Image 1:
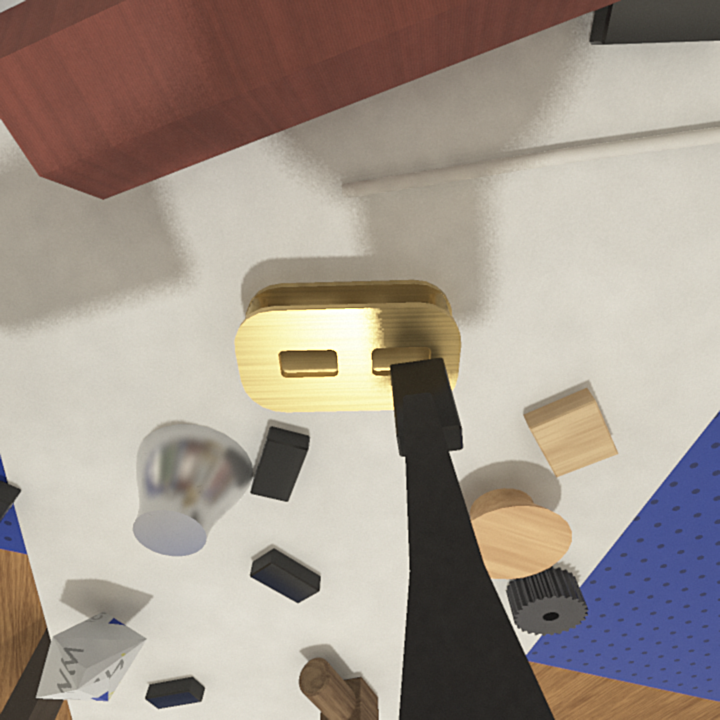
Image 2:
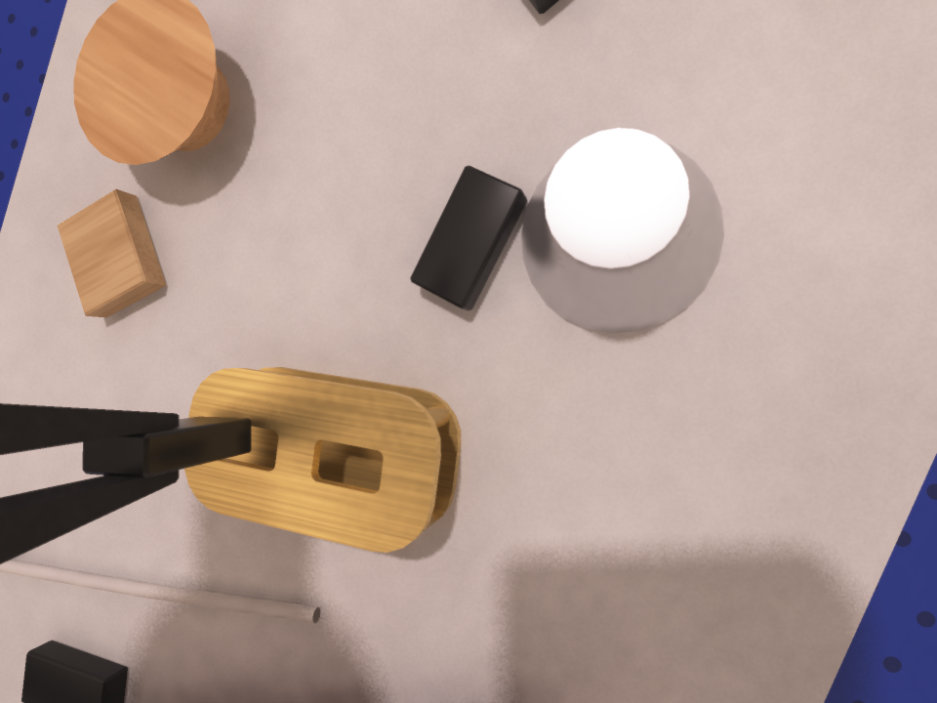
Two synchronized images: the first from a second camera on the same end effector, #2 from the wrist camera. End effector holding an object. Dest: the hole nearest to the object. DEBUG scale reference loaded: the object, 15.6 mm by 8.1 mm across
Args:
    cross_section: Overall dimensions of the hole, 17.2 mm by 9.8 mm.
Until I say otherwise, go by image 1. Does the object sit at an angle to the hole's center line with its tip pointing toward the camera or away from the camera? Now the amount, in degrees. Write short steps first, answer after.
Tip at [417, 371]
10 mm back along its center line: [421, 391]
If it were straight, that would be at [421, 391]
The difference has a component of 0.0 px away from the camera
At about 2.92 px/mm, that's 0.0 / 2.92 = 0.0 mm
Its rear end leans asin(0.0 / 10) = 0° that way
Answer: 0°

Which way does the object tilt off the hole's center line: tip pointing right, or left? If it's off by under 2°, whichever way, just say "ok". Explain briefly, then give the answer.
Tip at [417, 371]
10 mm back along its center line: [421, 391]
If it were straight, that would be at [421, 391]
The difference has a component of 0.0 px right
At about 3.68 px/mm, that's 0.0 / 3.68 = 0.0 mm
Its rear end leans asin(0.0 / 10) = 0° that way
Answer: ok

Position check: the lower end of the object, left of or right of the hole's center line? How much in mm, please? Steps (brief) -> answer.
Tip at [417, 371], hole at [400, 361]
Gap along the axis ≈ 1.8 mm
Pushed straight in, it lands at [416, 367]
Its miss has a component of 14.8 px right
Scale that way ≈ 3.43 px/mm
Offset = 14.8 / 3.43 = 4.3 mm
Answer: right, 4.3 mm

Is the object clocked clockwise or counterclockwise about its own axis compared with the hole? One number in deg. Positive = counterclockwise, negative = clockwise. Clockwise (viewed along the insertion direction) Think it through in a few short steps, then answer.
Across its tip, its midline runs from [393, 374] to [441, 367]
Matched to the hole, that would run from [392, 371] to [441, 370]
So it's rolled about 8° counterclockwise
Answer: 8

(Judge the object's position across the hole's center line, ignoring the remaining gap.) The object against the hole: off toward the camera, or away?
away
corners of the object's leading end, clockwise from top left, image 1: [391, 364], [441, 358], [442, 377], [394, 383]
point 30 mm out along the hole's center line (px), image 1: [409, 430]
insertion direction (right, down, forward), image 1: [0.00, -0.55, 0.84]
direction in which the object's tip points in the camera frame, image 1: [0.00, -0.55, 0.84]
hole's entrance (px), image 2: [245, 445]
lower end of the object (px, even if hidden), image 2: [225, 434]
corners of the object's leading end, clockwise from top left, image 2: [200, 419], [250, 420], [250, 449], [200, 447]
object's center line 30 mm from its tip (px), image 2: [114, 454]
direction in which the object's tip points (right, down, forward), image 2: [0.27, 0.01, 0.96]
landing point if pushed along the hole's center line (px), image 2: [230, 433]
